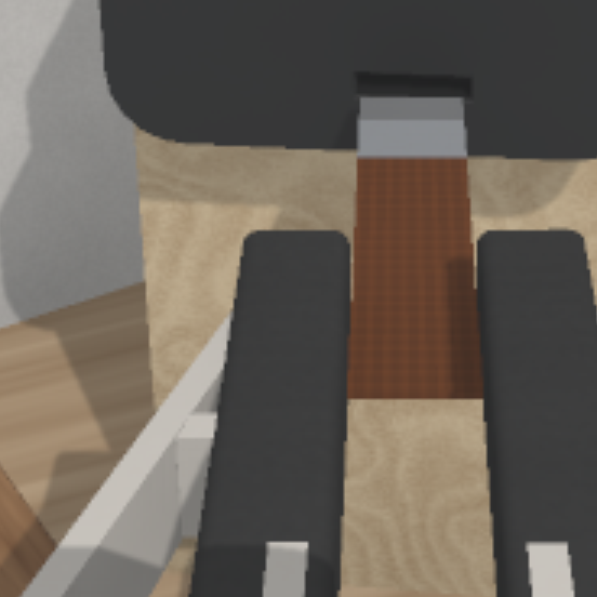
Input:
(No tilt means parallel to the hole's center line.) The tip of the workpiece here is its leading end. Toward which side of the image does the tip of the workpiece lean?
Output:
Left
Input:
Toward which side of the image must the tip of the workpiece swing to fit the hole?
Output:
Right
